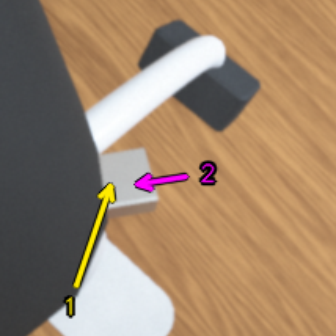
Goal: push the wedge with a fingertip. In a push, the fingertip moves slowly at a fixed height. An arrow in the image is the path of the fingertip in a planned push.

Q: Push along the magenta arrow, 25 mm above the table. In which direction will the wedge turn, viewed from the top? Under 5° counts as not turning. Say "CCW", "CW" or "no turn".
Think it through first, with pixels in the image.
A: The push goes from (185, 176) to (137, 184).
In the image, it goes mostly left.
The center of mass is at (117, 189).
The push's line passes through the center of mass.
Pushing left, through the center of mass, slides it with almost no turn.
Answer: no turn
